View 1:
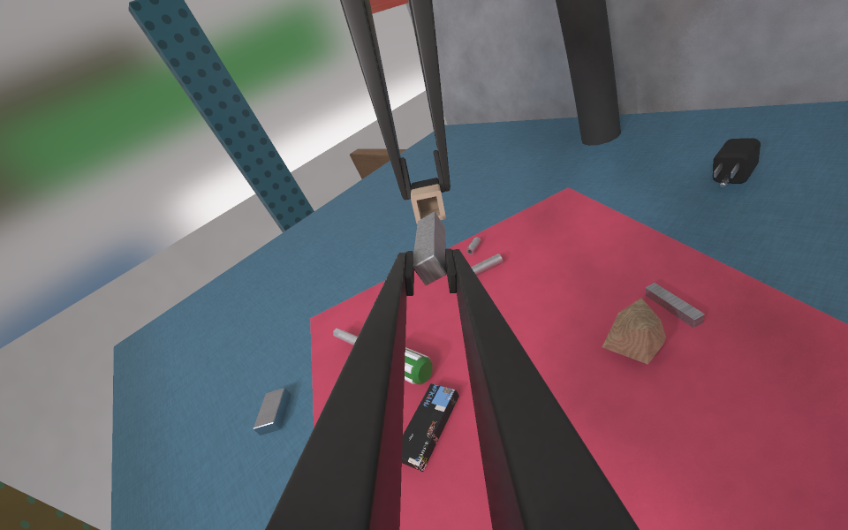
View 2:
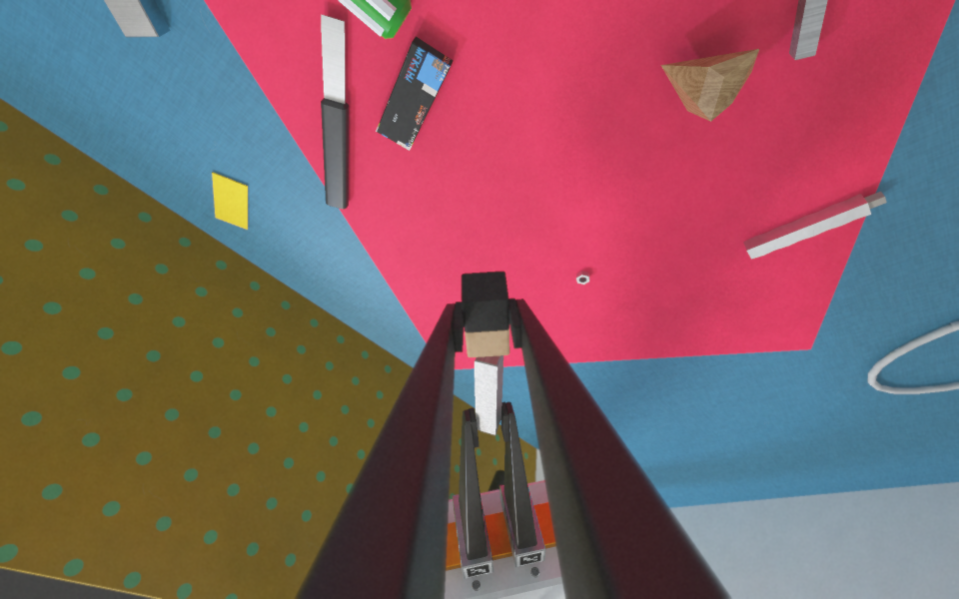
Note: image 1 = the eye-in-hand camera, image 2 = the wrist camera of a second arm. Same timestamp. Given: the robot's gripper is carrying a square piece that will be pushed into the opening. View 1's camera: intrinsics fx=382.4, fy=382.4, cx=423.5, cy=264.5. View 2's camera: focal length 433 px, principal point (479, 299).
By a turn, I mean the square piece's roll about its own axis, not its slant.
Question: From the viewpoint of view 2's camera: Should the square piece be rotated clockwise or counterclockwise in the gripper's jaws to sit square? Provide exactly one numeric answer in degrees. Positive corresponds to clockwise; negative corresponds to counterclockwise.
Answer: -29
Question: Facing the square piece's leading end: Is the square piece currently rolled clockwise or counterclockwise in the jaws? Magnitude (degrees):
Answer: 29° clockwise
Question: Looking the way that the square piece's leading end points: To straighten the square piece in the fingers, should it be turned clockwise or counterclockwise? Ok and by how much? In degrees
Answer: 29° clockwise
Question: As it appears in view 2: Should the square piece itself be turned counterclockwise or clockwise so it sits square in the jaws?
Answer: Counterclockwise
